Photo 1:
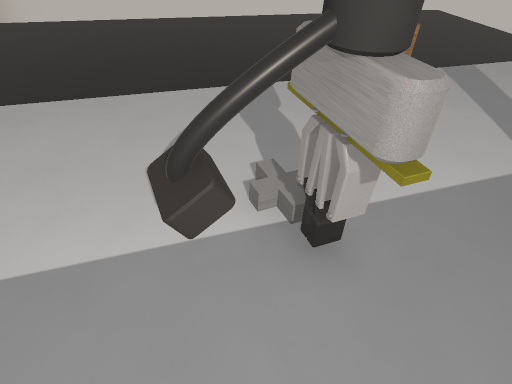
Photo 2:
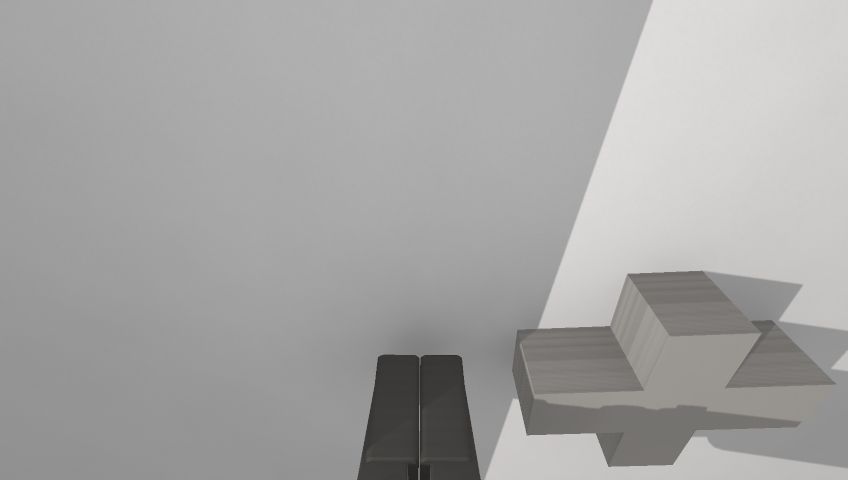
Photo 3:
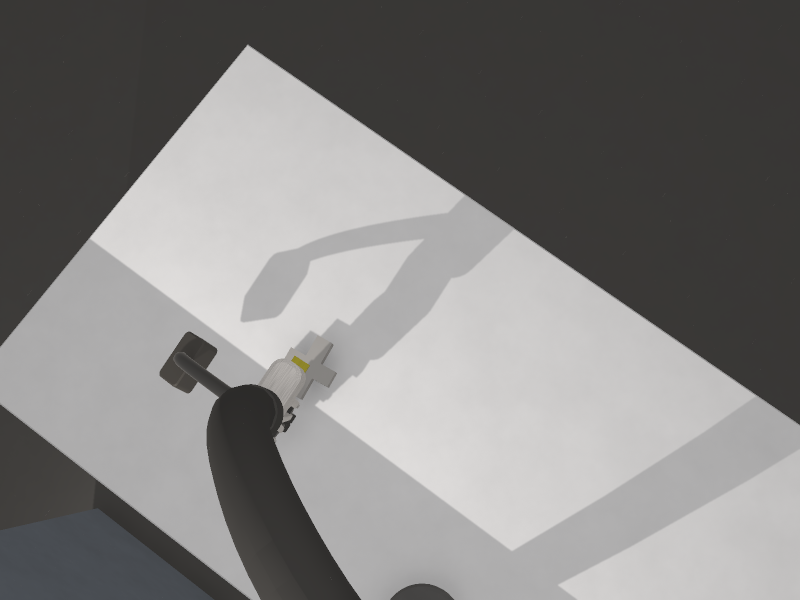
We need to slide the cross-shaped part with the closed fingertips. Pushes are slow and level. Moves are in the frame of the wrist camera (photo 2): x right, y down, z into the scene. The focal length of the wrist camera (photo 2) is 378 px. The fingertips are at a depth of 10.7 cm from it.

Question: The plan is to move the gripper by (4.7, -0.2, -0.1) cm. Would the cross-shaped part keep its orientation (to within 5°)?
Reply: Yes

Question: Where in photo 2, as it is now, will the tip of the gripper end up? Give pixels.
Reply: (587, 378)

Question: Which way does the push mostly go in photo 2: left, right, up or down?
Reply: right

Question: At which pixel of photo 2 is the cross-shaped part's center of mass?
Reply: (651, 376)

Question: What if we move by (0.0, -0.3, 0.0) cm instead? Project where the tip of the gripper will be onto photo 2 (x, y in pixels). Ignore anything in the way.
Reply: (419, 372)

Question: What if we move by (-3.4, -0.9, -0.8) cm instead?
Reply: (290, 363)
